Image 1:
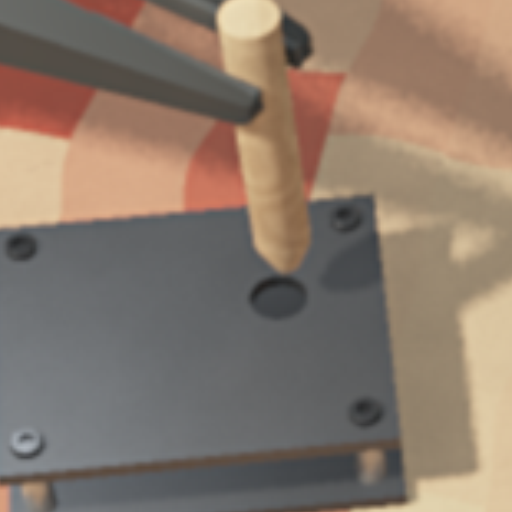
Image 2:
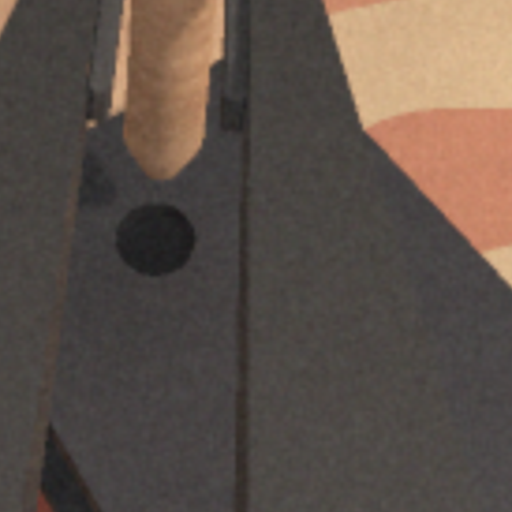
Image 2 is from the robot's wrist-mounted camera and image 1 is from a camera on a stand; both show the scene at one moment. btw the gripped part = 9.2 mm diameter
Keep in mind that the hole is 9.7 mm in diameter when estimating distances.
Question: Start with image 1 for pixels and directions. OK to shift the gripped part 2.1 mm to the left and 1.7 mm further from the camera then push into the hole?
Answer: Yes. It's already straight, so go ahead.
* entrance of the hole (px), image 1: (278, 297)
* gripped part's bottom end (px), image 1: (286, 261)
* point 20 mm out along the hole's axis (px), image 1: (267, 216)
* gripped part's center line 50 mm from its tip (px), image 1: (252, 41)
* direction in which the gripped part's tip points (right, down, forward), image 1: [0.00, 0.55, 0.84]
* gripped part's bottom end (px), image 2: (161, 162)
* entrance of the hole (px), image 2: (155, 238)
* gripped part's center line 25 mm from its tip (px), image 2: (172, 18)
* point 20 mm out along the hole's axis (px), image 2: (163, 130)
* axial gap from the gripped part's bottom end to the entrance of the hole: 10.7 mm
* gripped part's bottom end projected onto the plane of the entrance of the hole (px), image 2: (156, 218)
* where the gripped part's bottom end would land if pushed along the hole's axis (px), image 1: (292, 303)
